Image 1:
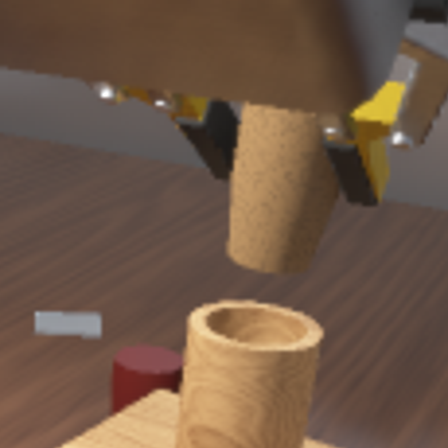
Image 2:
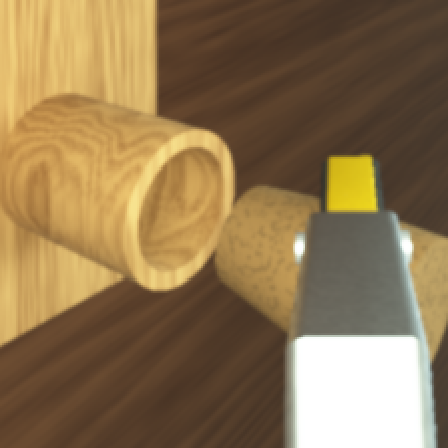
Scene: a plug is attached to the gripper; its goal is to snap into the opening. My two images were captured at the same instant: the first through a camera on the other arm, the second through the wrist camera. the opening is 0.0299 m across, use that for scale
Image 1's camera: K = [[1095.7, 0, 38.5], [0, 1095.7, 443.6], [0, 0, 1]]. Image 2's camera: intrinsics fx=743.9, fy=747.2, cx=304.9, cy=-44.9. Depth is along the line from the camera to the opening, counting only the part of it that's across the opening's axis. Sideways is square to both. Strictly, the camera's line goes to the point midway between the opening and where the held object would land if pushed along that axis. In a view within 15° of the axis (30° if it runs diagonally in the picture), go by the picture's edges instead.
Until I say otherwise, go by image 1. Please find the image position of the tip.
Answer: [268, 258]

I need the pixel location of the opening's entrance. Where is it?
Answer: [255, 325]

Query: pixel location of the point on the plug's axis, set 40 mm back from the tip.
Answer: [301, 115]

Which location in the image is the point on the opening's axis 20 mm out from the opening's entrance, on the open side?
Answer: [265, 259]

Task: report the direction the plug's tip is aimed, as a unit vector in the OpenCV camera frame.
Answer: [-0.11, 0.86, 0.50]

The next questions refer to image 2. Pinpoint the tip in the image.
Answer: [248, 234]

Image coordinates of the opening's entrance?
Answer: [183, 208]

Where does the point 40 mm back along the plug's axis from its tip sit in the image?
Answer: [403, 307]

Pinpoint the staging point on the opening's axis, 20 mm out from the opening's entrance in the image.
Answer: [246, 232]

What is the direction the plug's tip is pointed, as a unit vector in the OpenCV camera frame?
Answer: [-0.82, -0.16, 0.55]

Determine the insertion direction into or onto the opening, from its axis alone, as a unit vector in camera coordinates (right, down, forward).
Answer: [-0.82, -0.08, 0.57]

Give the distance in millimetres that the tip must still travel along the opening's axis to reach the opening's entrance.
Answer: 20.1 mm

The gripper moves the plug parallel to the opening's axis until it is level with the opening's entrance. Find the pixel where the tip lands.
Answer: [185, 210]

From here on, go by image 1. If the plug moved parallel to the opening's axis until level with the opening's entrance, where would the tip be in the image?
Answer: [258, 325]

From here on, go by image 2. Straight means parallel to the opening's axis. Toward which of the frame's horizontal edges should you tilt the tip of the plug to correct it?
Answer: Toward the bottom edge

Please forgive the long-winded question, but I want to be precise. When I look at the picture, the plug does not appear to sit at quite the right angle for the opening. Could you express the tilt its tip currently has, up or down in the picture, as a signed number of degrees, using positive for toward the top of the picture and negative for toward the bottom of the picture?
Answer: +3°
